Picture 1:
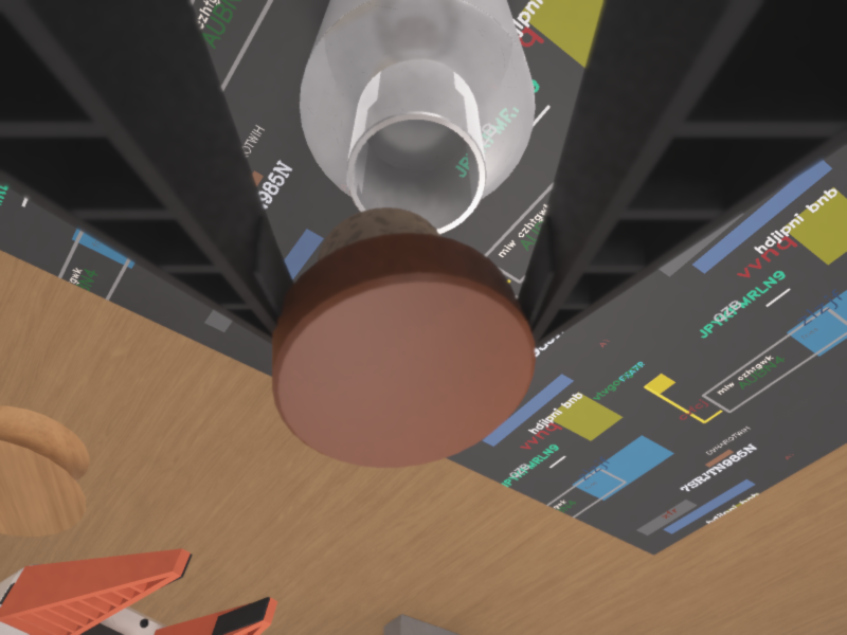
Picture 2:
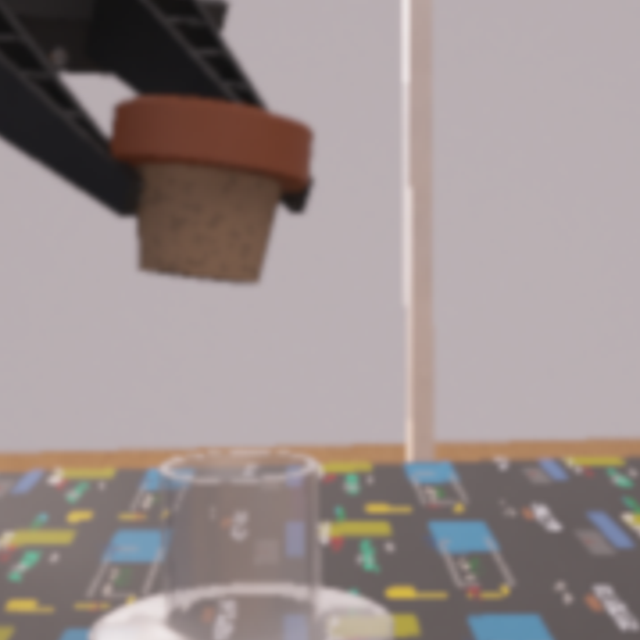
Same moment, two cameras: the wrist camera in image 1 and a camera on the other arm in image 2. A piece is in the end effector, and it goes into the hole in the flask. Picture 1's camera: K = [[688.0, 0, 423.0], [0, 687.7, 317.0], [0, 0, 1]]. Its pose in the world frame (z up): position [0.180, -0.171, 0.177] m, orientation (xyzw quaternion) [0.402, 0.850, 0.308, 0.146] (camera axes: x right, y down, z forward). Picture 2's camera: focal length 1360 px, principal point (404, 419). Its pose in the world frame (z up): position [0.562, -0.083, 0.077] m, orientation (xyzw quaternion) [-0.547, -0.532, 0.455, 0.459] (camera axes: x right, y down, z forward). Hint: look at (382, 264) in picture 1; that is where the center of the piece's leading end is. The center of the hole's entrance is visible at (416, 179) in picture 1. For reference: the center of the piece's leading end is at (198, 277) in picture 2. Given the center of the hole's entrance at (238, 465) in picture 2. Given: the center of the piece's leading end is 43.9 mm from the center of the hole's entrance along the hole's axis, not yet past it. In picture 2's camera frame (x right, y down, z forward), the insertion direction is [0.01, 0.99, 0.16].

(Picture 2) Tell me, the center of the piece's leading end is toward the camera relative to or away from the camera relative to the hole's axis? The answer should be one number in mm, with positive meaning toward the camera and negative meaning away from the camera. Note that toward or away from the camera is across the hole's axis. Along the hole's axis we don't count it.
0
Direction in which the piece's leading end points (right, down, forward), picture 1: [-0.16, -0.62, 0.76]

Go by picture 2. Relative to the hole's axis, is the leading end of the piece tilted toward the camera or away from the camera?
Toward
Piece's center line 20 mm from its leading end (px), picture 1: (395, 324)
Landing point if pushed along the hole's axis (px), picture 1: (390, 165)
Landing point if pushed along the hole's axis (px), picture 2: (205, 466)
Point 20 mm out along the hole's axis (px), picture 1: (415, 219)
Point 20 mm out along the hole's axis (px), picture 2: (236, 380)
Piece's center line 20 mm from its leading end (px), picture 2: (207, 189)

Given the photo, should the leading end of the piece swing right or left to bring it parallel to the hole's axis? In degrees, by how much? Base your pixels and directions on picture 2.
7.6° right

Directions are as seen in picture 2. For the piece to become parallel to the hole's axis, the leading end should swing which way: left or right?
Right

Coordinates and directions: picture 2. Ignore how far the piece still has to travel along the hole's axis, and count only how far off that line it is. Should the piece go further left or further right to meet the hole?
right

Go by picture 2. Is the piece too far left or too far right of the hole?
left

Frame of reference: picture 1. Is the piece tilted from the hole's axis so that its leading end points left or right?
Left

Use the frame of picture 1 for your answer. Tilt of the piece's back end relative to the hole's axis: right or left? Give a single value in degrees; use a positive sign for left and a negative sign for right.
-9.4
